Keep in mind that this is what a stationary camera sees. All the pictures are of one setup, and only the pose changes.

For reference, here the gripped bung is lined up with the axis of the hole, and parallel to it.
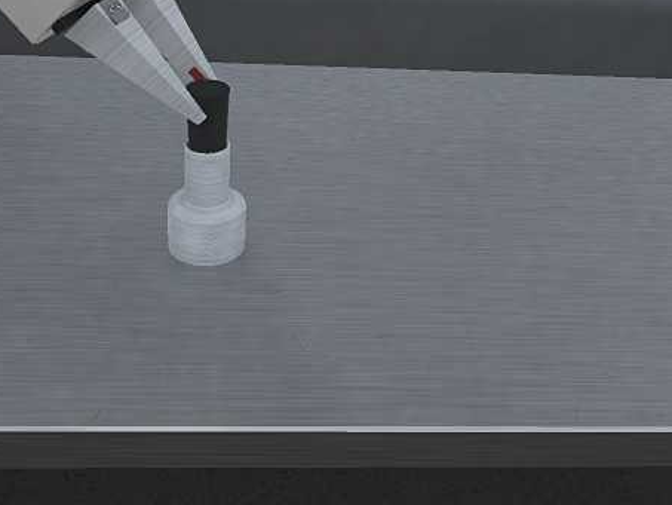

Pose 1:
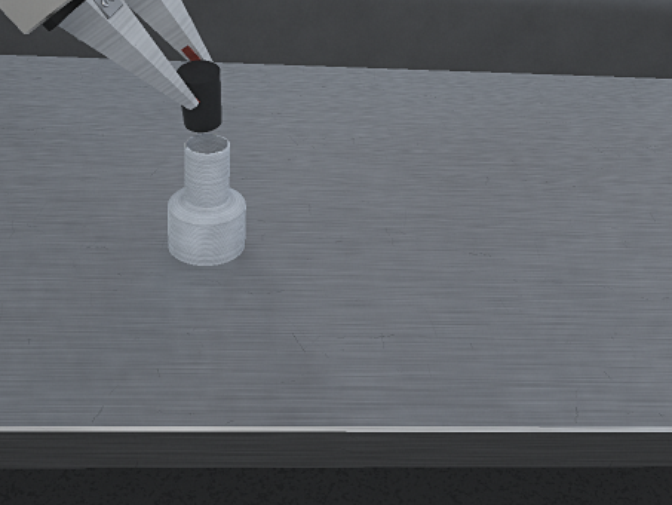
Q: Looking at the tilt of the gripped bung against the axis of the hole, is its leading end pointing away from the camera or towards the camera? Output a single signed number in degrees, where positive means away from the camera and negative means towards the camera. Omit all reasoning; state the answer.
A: 9
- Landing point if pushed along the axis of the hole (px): x=202, y=136

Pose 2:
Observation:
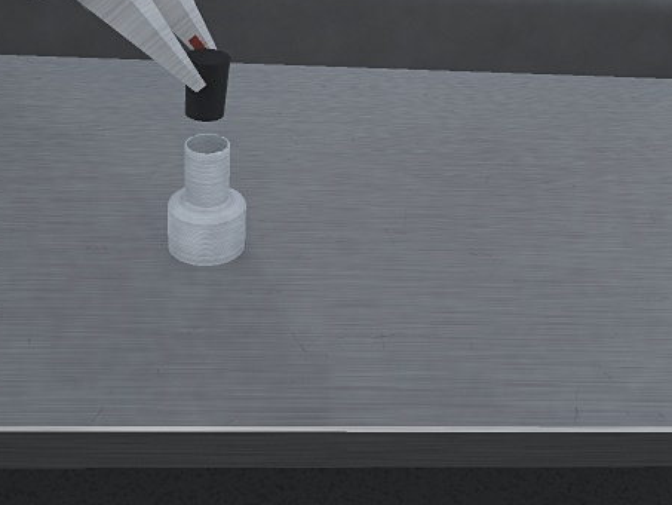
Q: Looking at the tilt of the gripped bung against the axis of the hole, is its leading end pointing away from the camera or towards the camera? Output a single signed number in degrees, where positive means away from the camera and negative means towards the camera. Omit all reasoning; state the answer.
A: -2
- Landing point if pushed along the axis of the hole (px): x=204, y=147

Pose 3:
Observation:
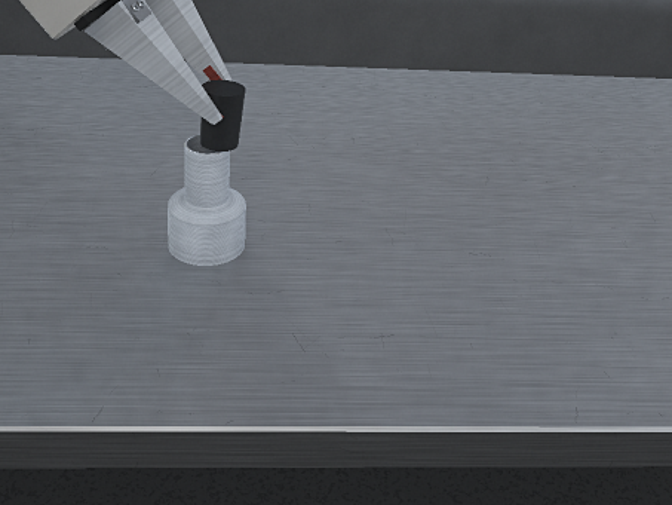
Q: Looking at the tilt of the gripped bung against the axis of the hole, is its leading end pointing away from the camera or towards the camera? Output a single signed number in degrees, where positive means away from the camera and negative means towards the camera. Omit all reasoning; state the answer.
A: -3
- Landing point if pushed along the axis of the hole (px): x=219, y=145

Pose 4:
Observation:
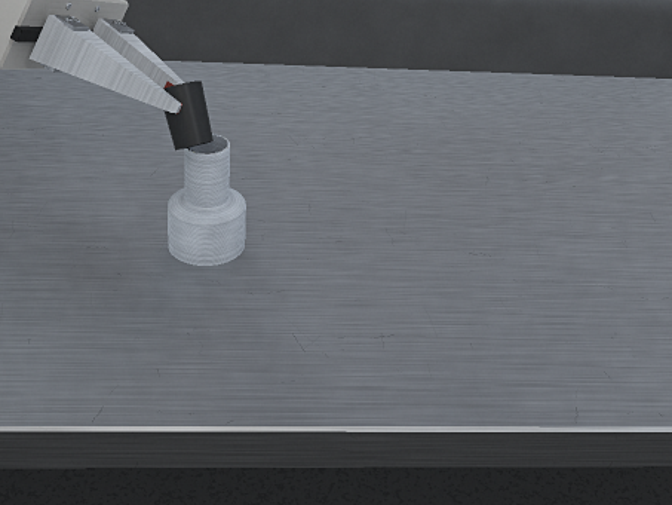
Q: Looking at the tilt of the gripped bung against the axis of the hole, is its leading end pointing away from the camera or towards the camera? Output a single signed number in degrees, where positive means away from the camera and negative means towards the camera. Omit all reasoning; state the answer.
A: -30
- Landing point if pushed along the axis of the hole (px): x=194, y=155

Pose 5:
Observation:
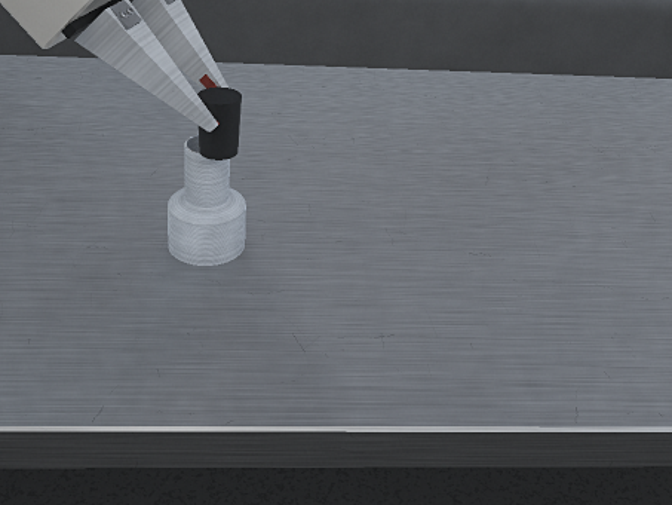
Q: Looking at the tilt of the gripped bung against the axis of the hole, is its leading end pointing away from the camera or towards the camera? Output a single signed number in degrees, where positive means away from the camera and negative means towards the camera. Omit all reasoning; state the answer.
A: -2
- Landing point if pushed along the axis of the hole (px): x=218, y=153

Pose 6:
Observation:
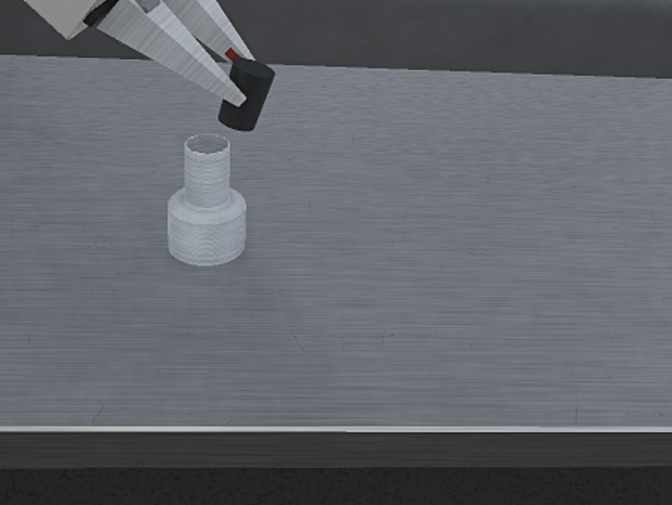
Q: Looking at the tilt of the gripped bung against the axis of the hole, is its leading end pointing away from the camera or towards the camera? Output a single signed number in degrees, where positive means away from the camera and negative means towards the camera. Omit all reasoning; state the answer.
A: -3
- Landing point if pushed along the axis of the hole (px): x=235, y=148

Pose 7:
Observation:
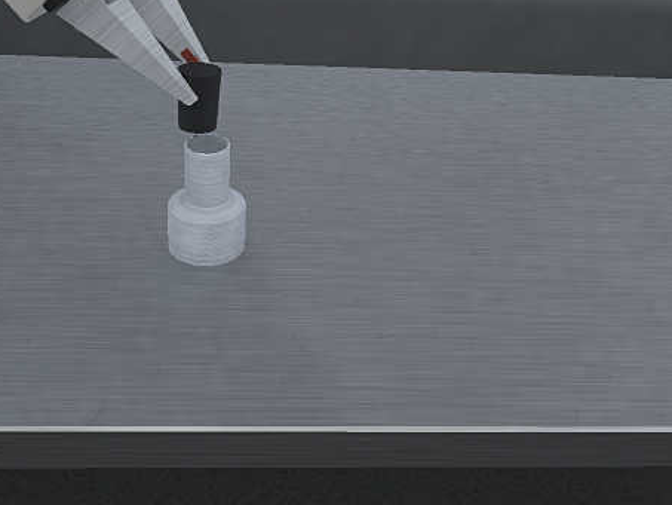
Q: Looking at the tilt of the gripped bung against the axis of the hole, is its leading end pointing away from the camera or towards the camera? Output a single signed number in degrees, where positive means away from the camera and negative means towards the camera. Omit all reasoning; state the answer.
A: -4
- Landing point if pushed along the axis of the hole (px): x=197, y=141
